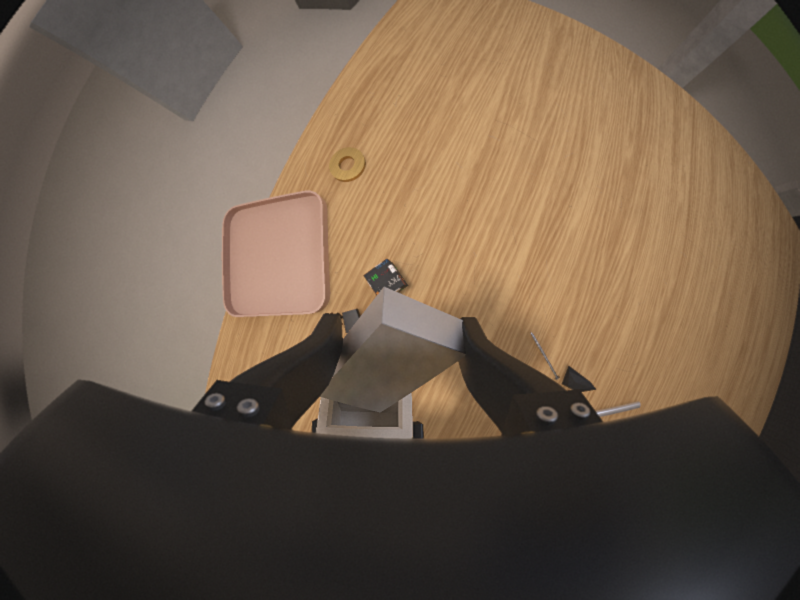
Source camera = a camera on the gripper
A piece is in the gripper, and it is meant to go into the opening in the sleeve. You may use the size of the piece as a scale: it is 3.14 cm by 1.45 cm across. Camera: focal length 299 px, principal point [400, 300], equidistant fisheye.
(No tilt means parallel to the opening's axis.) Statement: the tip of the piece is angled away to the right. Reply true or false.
false
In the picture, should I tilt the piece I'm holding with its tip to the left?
No
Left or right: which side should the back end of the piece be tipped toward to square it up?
Left
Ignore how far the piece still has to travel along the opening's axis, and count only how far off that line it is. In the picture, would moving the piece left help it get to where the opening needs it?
No
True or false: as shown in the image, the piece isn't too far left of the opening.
False
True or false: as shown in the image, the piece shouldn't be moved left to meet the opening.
True
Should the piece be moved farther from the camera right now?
No
